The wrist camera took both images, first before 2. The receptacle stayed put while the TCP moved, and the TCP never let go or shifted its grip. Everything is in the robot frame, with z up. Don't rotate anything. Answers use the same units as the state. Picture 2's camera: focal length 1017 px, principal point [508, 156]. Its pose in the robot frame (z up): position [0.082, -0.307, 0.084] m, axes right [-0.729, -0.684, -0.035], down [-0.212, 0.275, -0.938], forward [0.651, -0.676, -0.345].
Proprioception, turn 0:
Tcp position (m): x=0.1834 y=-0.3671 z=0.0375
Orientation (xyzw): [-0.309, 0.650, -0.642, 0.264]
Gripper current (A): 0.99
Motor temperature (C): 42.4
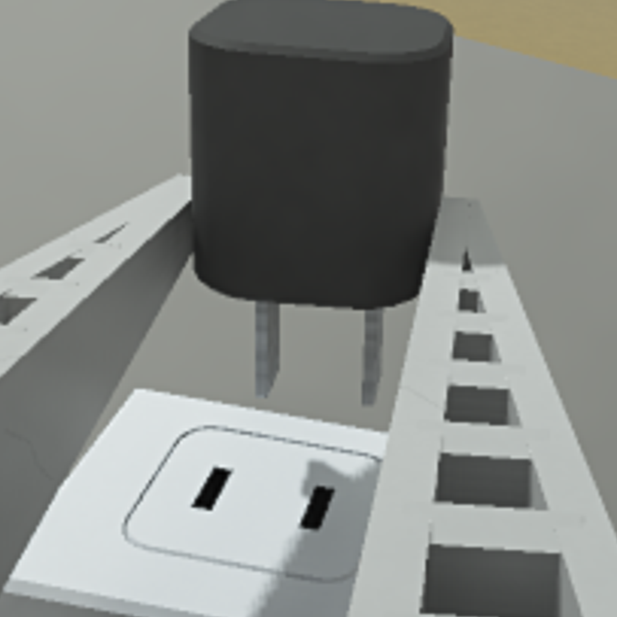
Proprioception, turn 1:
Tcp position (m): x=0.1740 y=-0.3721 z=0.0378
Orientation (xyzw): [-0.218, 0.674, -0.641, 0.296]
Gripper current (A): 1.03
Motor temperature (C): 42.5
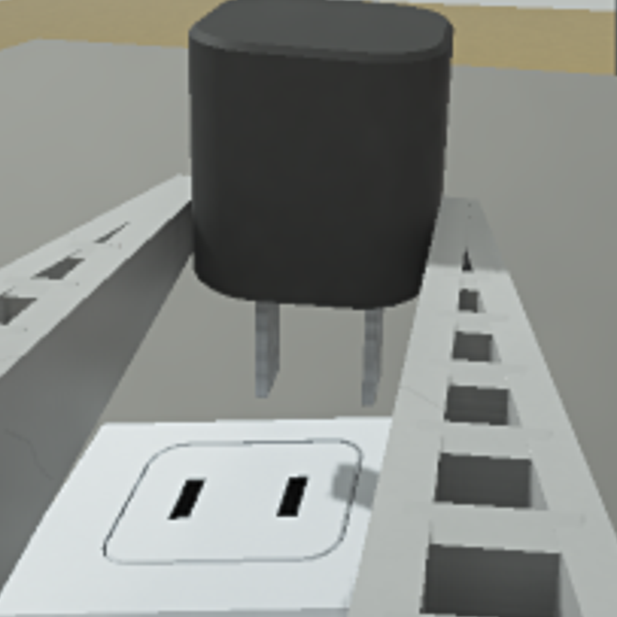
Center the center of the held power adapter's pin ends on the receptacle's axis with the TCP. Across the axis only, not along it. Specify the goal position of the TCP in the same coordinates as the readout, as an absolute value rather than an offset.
x=0.1762 y=-0.3608 z=0.0378
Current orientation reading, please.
[-0.218, 0.674, -0.641, 0.296]
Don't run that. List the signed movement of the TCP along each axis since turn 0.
x=-0.0094 y=-0.0050 z=0.0003
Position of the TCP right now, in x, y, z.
x=0.1740 y=-0.3721 z=0.0378
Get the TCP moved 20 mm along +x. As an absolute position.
x=0.1940 y=-0.3721 z=0.0378
